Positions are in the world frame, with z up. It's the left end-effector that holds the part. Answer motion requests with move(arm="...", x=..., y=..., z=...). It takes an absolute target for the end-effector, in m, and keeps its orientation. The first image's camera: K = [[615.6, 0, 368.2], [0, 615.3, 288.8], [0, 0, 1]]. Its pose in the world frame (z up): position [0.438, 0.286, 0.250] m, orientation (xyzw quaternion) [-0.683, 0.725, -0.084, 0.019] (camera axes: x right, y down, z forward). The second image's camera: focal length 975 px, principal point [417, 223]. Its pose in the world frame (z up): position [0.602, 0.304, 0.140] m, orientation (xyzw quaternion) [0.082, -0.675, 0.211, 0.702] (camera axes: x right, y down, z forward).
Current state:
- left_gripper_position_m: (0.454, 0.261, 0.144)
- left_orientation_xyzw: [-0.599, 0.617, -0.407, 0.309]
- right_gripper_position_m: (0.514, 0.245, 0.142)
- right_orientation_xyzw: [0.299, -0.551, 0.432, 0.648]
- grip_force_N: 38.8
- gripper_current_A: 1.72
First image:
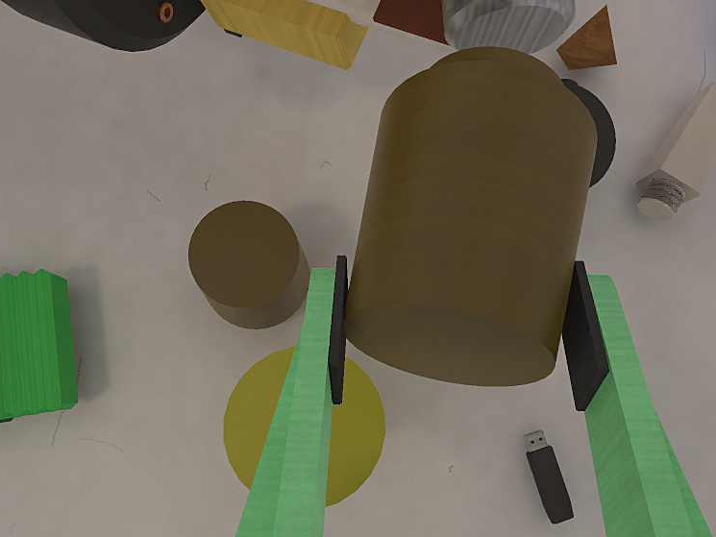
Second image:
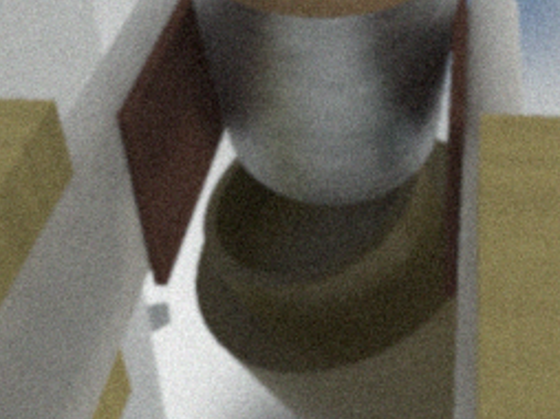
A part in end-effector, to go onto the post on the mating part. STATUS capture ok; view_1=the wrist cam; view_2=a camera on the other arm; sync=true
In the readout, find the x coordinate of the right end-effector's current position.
0.514
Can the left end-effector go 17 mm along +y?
move(arm="left", x=0.454, y=0.278, z=0.144)
